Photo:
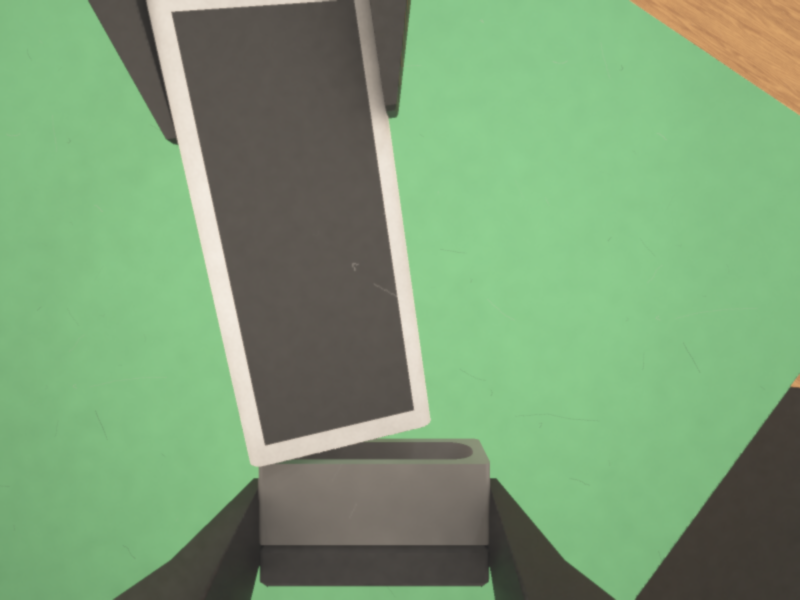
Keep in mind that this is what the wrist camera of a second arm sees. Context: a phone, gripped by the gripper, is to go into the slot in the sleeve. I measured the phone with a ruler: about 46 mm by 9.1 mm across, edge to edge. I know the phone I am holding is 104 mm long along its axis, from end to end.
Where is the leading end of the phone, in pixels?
(342, 438)

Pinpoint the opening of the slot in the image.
(375, 450)

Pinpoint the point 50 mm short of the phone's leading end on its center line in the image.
(307, 242)

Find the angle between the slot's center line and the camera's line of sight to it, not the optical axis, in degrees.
72°

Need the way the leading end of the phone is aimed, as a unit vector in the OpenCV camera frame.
[0.14, 0.97, 0.21]

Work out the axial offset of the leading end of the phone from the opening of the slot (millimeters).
4.6 mm

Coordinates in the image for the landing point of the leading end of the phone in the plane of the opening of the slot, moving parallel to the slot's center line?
(342, 456)

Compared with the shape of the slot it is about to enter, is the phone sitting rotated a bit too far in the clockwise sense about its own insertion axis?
No

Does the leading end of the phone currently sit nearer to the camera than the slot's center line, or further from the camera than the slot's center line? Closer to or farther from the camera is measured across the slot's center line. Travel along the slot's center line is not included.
Nearer

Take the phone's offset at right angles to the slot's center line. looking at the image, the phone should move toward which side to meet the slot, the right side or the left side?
the right side

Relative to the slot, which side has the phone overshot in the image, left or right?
Left

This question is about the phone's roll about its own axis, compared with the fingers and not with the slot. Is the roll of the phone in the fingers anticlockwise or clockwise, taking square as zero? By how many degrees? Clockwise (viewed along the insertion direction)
Anticlockwise, 15°

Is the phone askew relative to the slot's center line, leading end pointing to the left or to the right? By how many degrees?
Right, 9°

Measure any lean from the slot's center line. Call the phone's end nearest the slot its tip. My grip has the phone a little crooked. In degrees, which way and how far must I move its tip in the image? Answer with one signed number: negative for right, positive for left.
9°

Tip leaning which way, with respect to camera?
Away from the camera.
